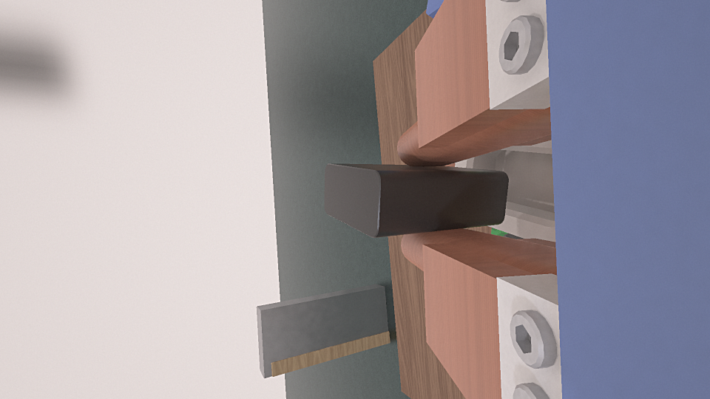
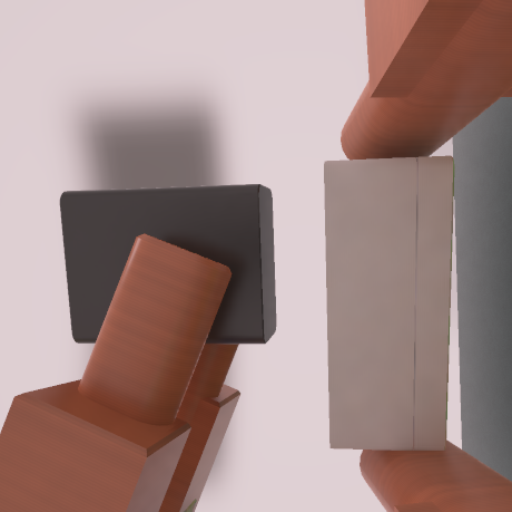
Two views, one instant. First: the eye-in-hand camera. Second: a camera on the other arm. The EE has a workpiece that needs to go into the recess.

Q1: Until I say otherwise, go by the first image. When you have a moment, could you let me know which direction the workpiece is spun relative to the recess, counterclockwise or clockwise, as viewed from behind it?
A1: Counterclockwise

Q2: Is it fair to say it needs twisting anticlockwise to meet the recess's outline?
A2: No

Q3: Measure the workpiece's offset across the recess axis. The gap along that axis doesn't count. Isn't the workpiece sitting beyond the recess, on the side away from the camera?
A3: Yes

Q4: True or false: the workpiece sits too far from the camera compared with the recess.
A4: True

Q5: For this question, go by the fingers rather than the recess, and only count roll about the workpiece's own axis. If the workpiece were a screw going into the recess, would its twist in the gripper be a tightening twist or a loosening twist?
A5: It would be a tightening twist of 10 degrees.

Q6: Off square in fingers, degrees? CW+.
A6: +10°

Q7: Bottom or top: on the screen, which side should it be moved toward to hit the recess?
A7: top

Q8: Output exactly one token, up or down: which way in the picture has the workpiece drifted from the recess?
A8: down
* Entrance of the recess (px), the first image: [511, 181]
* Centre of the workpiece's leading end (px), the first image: [463, 191]
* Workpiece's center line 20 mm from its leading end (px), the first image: [421, 193]
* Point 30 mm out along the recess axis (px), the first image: [451, 181]
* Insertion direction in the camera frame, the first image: [0.89, -0.03, 0.46]
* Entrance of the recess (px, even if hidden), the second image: [332, 296]
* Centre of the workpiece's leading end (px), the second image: [268, 264]
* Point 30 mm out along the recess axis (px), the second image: [211, 297]
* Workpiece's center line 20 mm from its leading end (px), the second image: [191, 265]
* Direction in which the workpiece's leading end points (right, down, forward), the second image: [0.99, -0.01, -0.12]
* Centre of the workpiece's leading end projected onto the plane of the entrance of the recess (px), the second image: [332, 262]
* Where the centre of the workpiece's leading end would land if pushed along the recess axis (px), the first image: [492, 190]
